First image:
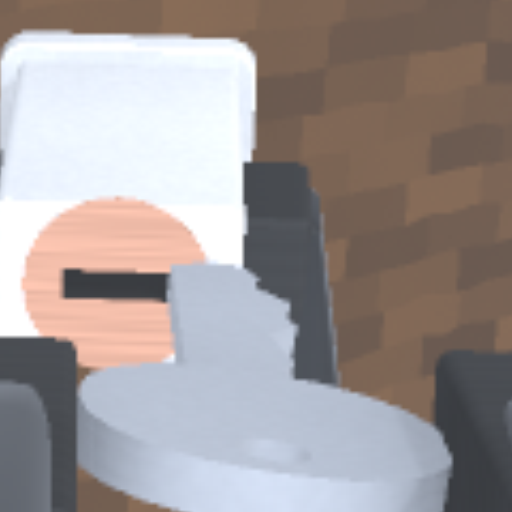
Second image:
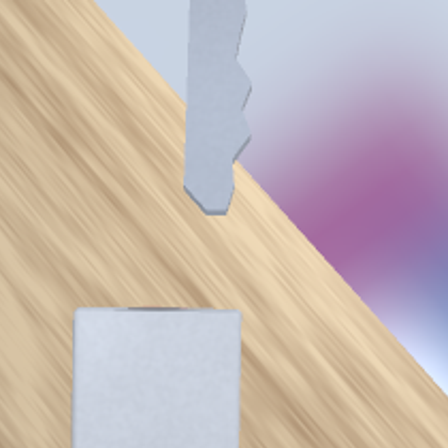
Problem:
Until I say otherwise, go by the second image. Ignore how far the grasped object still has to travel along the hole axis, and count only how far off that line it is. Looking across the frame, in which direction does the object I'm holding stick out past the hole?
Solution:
To the right.
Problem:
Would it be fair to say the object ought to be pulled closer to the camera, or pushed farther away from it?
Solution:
pulled
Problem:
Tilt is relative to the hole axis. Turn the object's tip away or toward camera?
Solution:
away
